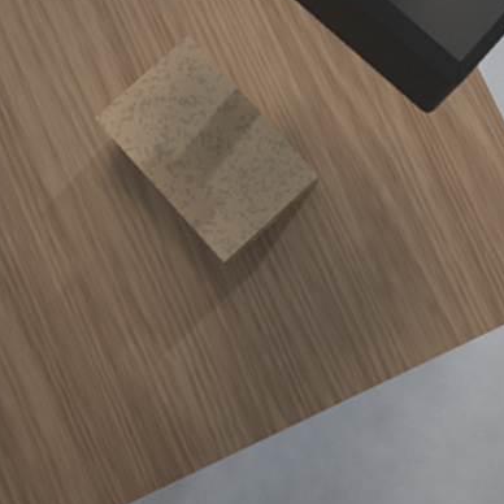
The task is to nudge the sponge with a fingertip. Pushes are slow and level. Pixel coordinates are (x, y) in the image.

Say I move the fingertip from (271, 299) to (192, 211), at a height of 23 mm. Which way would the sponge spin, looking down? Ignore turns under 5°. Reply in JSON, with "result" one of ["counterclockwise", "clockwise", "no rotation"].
{"result": "clockwise"}
